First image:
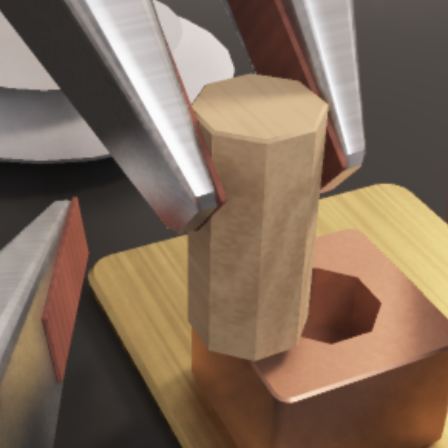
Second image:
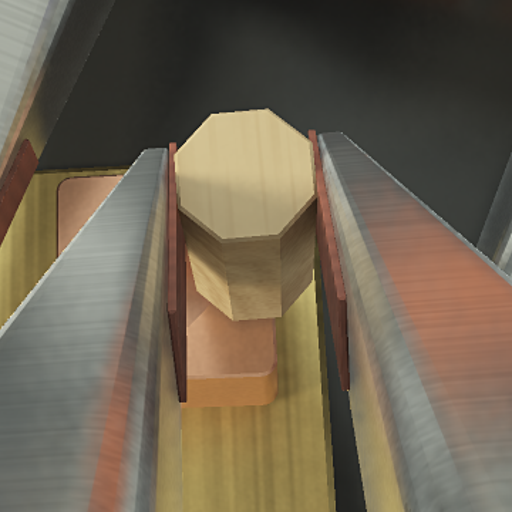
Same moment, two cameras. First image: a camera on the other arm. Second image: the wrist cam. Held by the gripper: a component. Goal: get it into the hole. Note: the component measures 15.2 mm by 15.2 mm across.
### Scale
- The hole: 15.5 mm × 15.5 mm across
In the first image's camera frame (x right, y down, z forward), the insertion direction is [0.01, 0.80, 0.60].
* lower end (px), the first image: (247, 321)
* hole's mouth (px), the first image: (323, 304)
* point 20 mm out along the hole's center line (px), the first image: (335, 186)
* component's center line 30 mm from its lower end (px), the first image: (256, 131)
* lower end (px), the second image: (252, 264)
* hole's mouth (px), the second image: (162, 272)
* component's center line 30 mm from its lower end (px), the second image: (246, 185)
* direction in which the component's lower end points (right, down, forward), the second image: [0.11, 0.32, 0.94]
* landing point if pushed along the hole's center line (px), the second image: (252, 267)
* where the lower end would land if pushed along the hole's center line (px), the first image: (247, 327)

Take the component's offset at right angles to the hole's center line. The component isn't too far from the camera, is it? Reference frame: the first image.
No, it isn't.

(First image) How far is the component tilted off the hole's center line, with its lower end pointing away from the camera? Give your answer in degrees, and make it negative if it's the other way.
0.0
